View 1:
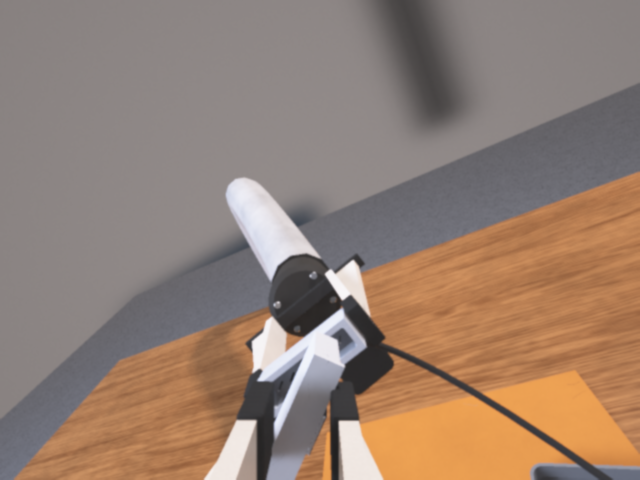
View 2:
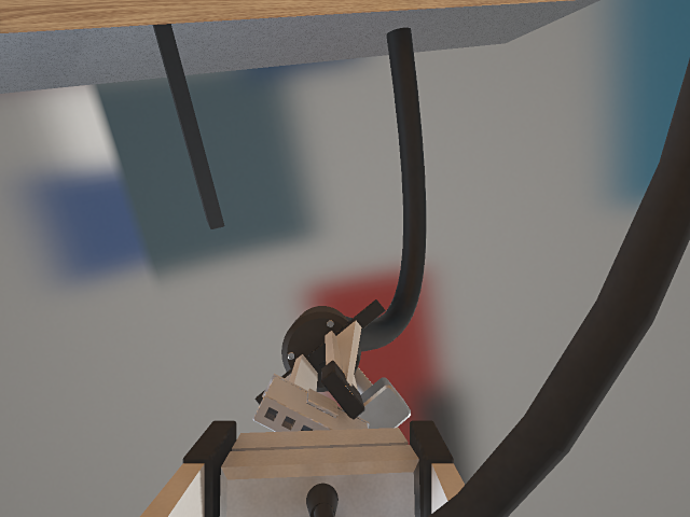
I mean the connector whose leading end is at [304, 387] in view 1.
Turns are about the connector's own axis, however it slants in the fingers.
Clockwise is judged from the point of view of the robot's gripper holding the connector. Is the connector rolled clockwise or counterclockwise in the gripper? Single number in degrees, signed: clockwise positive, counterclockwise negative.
+24
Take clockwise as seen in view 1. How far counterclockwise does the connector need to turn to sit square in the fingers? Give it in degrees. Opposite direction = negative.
+24
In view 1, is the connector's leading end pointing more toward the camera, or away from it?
Away
